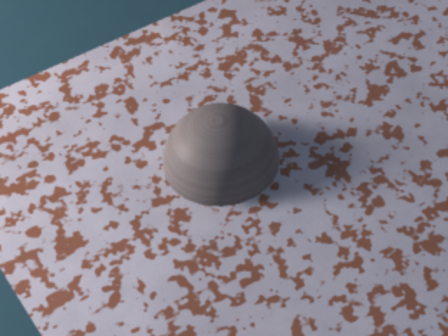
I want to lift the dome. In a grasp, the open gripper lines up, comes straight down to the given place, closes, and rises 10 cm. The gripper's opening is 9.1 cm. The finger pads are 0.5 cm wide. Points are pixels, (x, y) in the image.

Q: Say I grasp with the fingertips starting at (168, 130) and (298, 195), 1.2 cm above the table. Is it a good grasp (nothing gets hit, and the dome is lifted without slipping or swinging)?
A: Yes
